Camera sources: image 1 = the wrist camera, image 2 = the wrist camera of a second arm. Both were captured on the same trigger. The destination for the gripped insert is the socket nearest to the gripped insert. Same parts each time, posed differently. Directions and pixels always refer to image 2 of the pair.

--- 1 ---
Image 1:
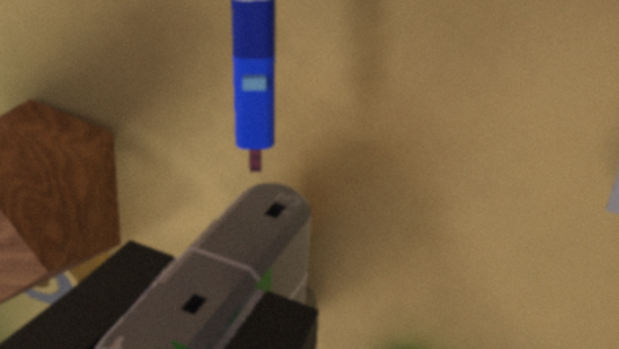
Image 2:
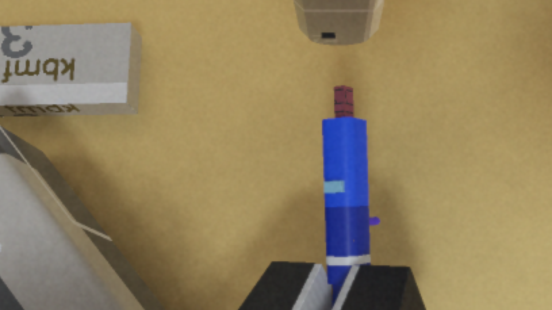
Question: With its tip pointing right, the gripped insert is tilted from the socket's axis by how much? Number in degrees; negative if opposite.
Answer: -2

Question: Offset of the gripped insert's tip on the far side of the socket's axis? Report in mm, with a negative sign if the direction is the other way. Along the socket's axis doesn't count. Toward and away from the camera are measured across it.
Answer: -3

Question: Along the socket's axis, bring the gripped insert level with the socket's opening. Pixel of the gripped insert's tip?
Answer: [343, 32]

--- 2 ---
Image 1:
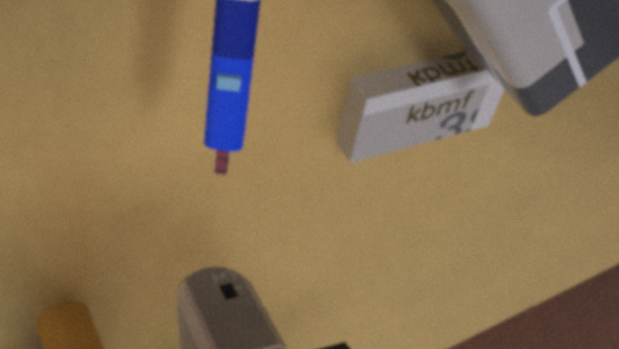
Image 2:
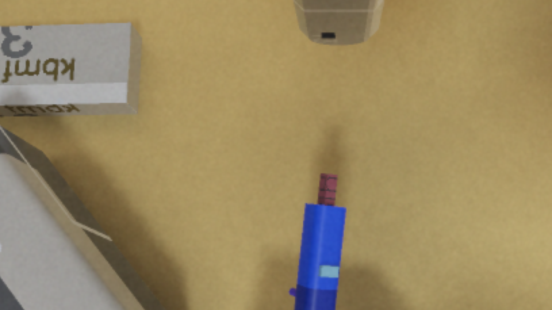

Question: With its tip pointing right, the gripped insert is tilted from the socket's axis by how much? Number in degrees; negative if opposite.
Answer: 6

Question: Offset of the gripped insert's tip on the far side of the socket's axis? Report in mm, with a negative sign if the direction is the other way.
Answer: 3

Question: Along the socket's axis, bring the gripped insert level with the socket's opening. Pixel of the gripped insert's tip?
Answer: [328, 39]
